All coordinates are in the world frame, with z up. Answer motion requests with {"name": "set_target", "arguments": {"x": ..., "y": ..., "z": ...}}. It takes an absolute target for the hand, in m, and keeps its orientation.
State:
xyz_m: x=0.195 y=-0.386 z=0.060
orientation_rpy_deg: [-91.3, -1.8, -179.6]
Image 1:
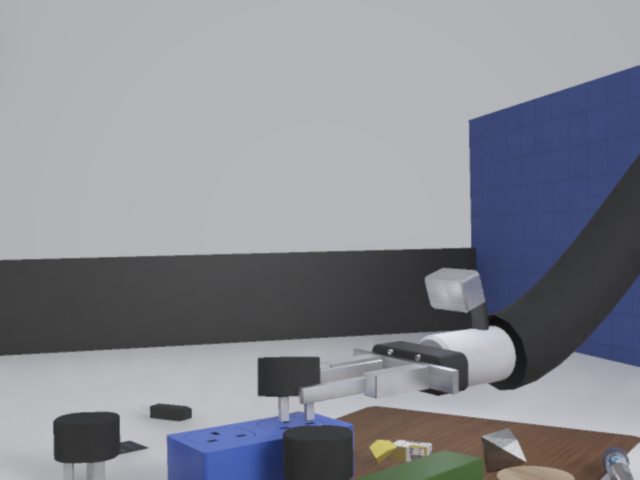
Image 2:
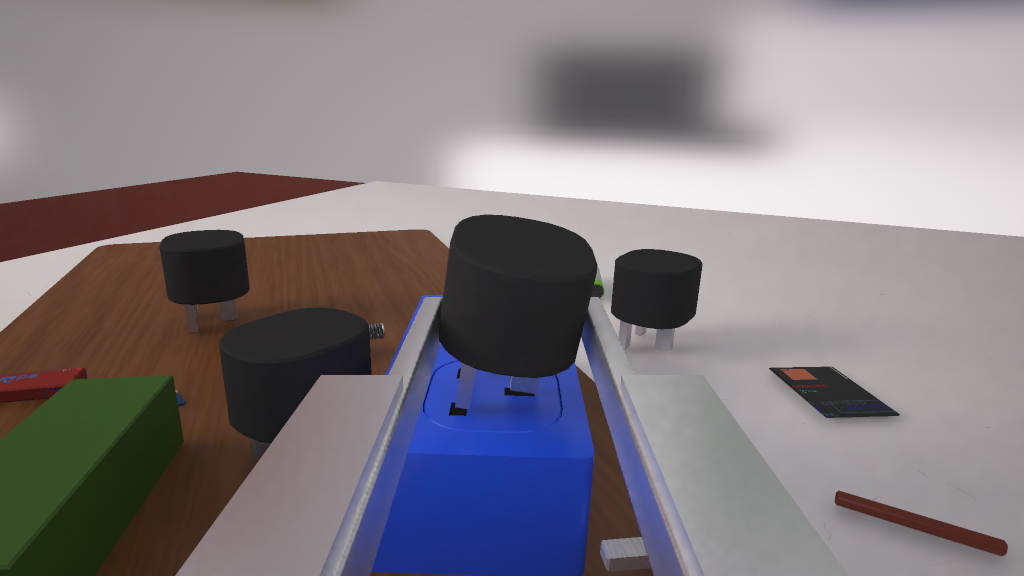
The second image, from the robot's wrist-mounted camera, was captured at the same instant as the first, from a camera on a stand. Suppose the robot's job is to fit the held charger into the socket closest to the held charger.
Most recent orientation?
[-91.3, -1.8, -179.6]

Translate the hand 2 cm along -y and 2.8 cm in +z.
{"name": "set_target", "arguments": {"x": 0.195, "y": -0.406, "z": 0.088}}
